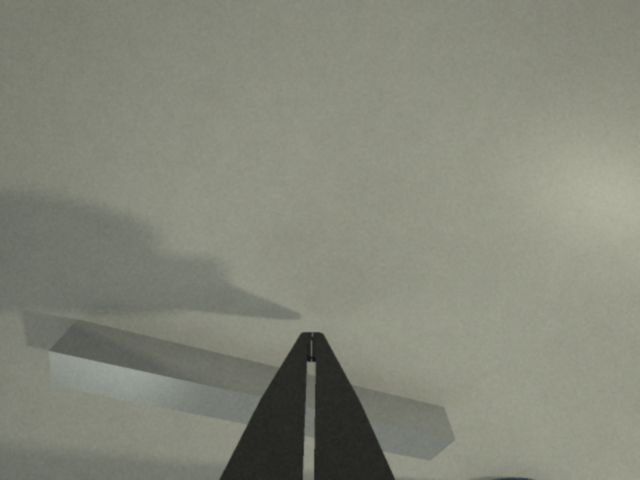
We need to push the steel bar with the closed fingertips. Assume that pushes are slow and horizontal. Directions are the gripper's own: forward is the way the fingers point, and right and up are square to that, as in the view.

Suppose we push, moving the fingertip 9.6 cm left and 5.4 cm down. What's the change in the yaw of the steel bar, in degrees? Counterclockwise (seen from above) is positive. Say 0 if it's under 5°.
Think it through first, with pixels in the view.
The push goes from (312, 334) to (147, 395).
In the view, it goes mostly left.
The center of mass is at (273, 397).
The push's line passes above the center of mass.
Pushing left, above the center of mass, turns it counterclockwise.
Answer: 19

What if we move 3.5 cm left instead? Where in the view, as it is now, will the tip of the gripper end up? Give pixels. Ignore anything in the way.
(240, 332)

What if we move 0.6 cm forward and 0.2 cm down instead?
(312, 327)

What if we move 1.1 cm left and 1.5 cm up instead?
(288, 311)
